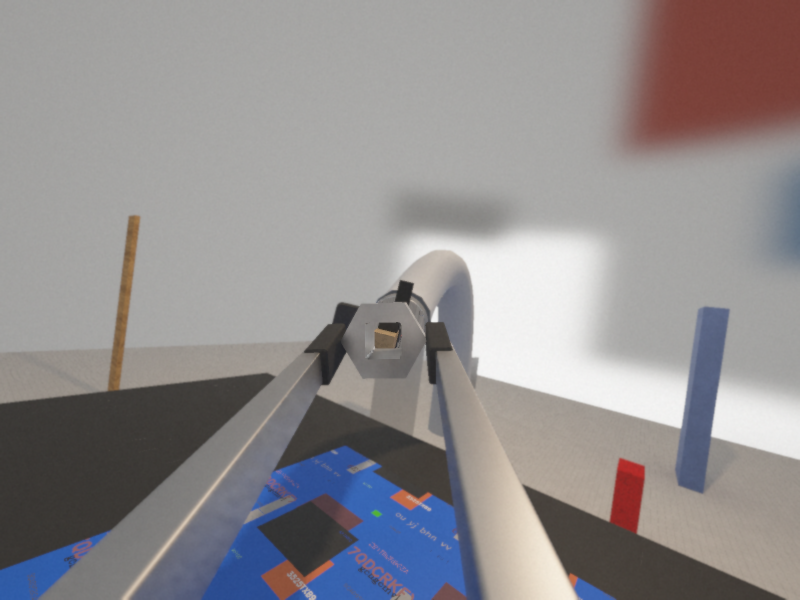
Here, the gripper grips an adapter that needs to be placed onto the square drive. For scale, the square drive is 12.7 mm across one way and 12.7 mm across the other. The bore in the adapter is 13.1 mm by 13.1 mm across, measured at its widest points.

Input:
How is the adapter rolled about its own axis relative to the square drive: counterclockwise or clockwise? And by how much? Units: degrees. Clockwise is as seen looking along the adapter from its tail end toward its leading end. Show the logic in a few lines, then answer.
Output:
Across its leading end, its midline runs from (356, 333) to (422, 332)
Matched to the square drive, that would run from (357, 325) to (421, 341)
So it's rolled about 15° counterclockwise
So: 15 deg counterclockwise
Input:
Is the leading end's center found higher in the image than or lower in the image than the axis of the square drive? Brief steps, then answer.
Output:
Leading end at (389, 333), square drive at (380, 345)
Gap along the axis ≈ 29.7 mm
Pushed straight on, it lands at (393, 328)
Its miss has a component of 17.7 px toward the top of the picture
Scale that way ≈ 1.89 px/mm
Offset = 17.7 / 1.89 = 9.4 mm
So: higher
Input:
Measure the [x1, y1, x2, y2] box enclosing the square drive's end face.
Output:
[366, 331, 395, 360]
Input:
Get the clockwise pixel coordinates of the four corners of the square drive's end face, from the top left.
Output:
(371, 331), (395, 336), (389, 360), (366, 354)
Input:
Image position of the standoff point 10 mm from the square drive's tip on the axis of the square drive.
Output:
(378, 348)
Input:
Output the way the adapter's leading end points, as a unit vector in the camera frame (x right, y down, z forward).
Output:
[0.04, 0.00, 1.00]
